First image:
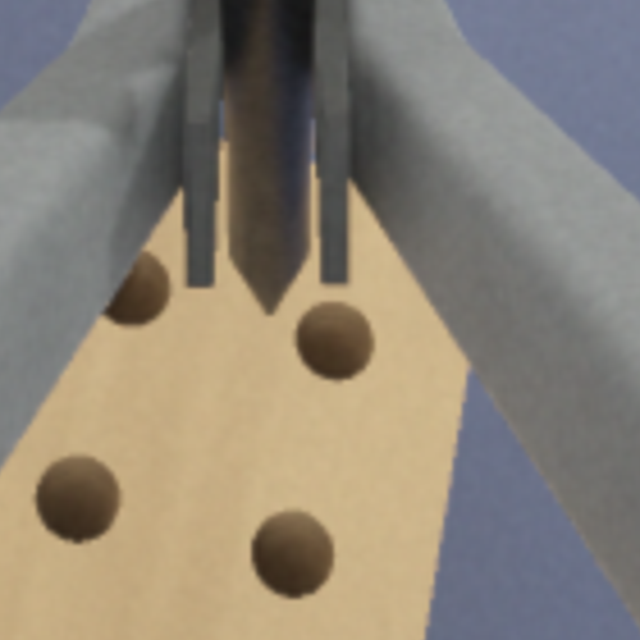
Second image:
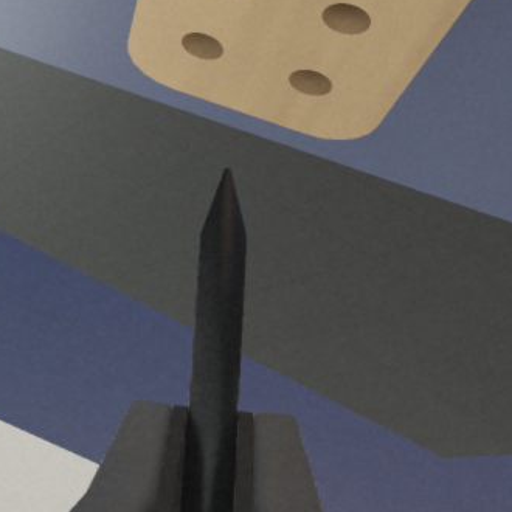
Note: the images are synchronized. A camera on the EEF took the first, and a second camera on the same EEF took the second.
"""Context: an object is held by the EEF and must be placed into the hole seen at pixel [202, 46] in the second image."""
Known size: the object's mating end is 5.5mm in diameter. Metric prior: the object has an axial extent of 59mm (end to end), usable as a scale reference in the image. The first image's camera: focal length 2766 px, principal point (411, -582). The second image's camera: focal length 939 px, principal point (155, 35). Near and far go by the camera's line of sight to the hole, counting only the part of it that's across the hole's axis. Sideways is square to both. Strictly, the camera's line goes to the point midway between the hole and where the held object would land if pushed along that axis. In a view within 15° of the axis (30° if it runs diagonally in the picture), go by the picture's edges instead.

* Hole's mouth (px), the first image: (334, 340)
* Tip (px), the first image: (269, 310)
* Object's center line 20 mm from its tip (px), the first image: (268, 145)
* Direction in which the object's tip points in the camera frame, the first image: [-0.03, 0.74, 0.67]
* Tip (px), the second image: (227, 168)
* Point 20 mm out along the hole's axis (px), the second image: (162, 166)
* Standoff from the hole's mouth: 21 mm
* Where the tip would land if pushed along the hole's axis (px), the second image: (266, 33)
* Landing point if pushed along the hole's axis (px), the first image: (216, 414)

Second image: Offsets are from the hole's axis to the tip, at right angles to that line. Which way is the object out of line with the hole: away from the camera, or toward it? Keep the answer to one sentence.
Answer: It is out of line toward the camera.

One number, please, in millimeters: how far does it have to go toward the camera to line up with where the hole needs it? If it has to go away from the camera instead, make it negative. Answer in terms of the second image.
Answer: -7 mm

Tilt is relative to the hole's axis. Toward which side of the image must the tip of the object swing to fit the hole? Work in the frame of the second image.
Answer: Right

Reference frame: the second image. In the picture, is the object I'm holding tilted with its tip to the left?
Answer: Yes

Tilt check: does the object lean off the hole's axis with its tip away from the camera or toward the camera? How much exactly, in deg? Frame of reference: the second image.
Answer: 8° toward

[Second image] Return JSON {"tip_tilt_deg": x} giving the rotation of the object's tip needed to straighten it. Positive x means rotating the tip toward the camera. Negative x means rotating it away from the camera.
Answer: {"tip_tilt_deg": -8}

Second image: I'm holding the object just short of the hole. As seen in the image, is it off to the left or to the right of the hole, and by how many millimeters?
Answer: To the right, 8 mm

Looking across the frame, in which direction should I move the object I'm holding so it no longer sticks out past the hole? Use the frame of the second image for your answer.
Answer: To the left.

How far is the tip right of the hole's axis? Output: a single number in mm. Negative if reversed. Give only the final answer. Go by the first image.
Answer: -5

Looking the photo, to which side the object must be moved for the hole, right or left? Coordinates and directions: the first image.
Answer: Right
